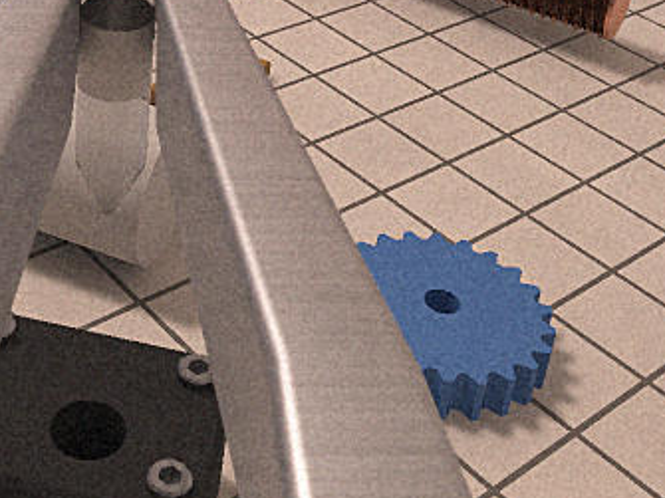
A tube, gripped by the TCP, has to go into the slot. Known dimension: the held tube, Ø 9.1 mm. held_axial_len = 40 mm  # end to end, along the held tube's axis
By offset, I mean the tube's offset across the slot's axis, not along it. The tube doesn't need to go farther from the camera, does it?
Yes, it does.
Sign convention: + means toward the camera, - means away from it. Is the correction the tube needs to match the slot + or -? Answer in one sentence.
The correction is -.
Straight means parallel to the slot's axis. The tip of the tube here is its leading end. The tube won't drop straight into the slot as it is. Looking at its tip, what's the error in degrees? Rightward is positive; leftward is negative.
+2°
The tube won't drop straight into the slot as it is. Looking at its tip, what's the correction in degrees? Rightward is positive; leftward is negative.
-2°
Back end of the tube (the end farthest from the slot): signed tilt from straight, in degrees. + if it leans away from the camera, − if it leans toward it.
-3°
